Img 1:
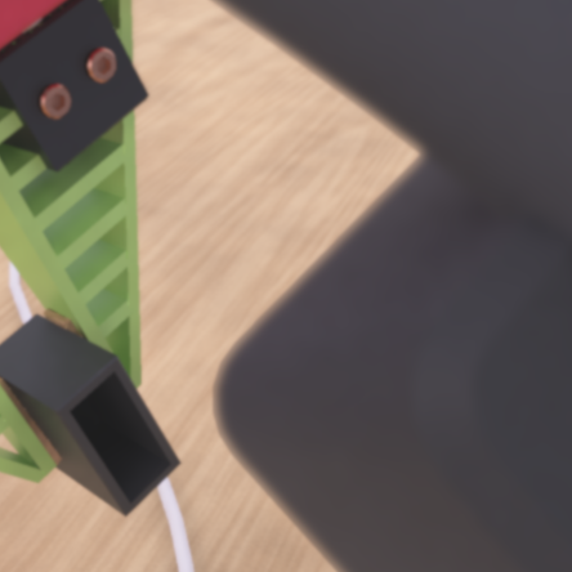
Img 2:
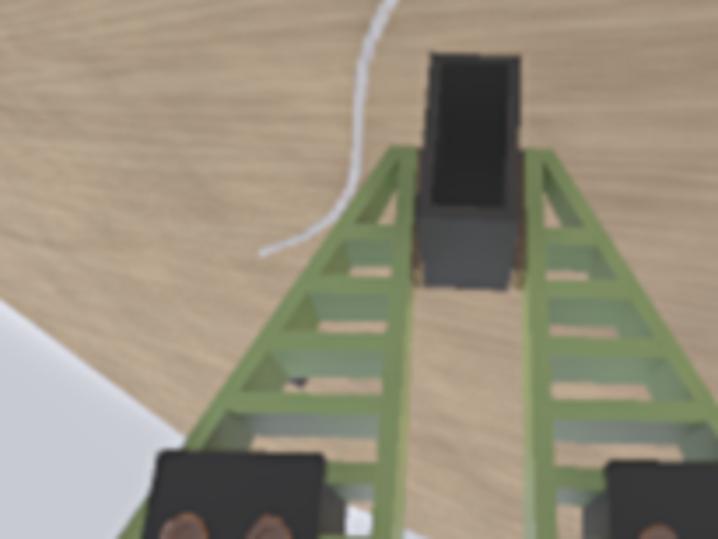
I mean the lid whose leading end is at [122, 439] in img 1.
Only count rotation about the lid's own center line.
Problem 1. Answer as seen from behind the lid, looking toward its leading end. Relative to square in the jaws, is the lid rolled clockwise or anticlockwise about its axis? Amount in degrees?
Anticlockwise, 2°
